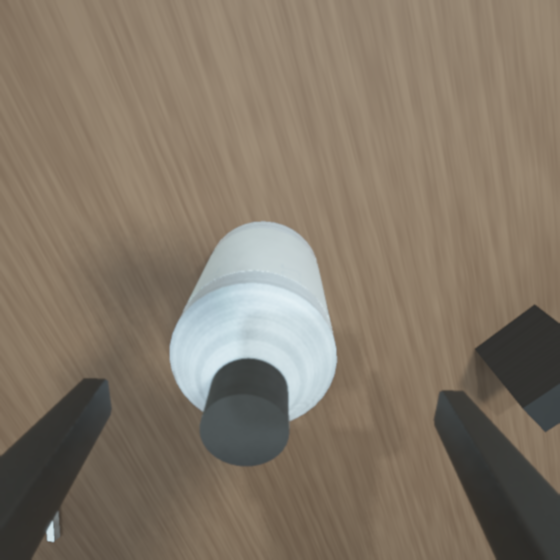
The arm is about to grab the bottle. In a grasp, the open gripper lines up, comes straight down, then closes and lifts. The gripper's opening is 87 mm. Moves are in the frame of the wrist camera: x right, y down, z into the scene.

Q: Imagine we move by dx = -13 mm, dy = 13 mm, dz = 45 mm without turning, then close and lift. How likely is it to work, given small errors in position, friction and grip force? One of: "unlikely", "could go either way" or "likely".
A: likely

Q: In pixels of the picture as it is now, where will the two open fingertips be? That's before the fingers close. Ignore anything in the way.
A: (122, 398) and (356, 406)

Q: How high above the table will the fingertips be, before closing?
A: 111 mm
